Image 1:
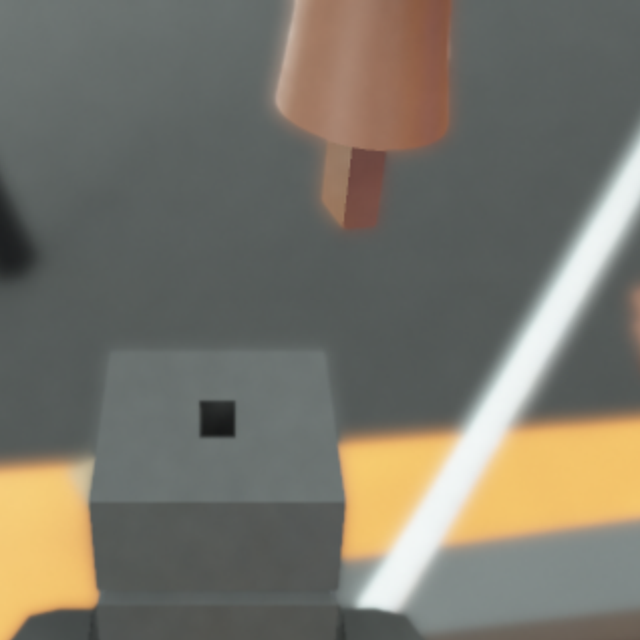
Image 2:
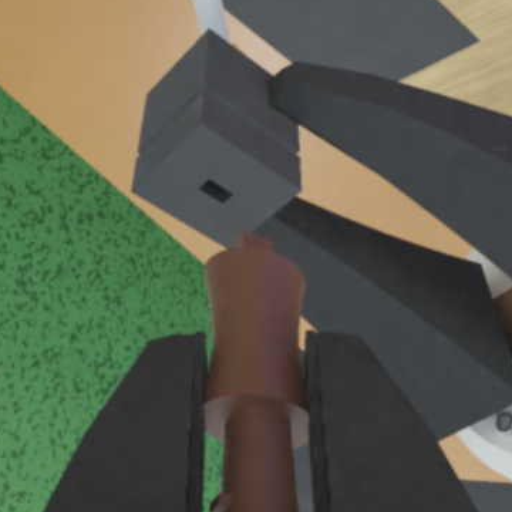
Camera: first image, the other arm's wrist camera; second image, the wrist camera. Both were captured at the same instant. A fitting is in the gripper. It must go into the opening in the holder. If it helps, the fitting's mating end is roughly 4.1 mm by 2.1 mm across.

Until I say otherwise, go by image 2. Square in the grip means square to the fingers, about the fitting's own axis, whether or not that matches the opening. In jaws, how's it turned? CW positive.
+27°
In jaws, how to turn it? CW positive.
-27°
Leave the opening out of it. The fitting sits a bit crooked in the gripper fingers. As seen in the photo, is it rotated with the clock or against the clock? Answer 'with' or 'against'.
with
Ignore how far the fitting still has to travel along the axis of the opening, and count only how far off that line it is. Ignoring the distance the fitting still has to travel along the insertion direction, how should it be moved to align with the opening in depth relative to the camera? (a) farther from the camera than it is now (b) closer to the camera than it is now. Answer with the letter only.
a
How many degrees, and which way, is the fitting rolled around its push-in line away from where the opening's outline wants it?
14° counterclockwise.
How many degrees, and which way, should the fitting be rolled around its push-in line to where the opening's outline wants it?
14° clockwise.
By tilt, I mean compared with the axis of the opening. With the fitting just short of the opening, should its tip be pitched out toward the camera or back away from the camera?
Out toward the camera
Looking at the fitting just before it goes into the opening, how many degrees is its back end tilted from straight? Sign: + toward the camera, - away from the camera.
+2°
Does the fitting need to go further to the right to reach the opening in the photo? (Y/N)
N
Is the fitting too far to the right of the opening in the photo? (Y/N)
Y
